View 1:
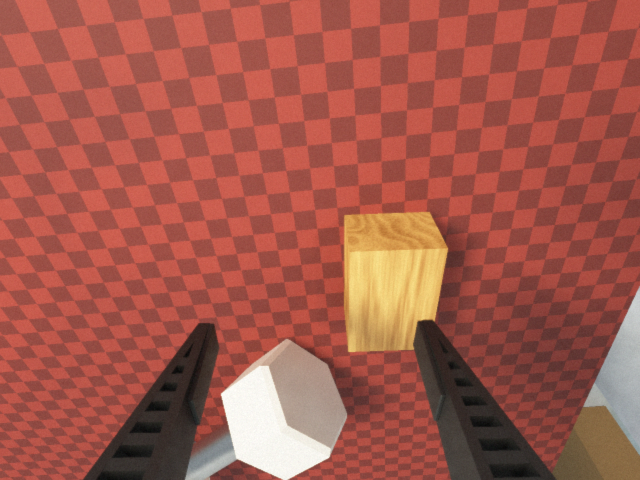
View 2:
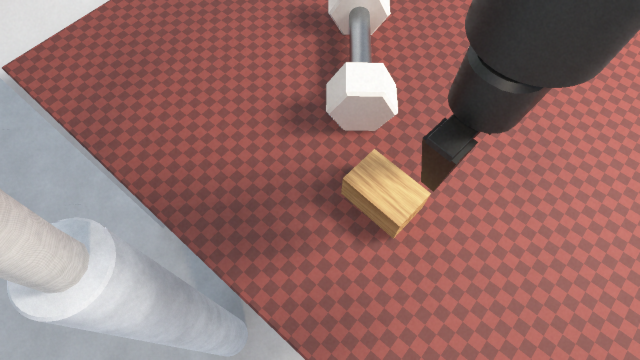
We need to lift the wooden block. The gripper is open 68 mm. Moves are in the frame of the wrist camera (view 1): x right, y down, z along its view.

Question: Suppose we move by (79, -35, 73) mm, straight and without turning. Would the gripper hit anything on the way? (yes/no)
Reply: yes

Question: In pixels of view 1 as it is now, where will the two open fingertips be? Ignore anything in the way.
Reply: (401, 236) and (529, 235)

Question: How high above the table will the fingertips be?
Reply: 3 mm

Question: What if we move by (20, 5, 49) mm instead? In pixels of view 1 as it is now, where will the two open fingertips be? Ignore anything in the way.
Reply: (286, 320) and (430, 318)

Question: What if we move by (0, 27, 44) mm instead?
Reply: (242, 371) and (391, 369)

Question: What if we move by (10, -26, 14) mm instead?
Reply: (253, 258) and (433, 256)

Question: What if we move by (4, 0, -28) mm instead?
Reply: (203, 360) and (452, 356)
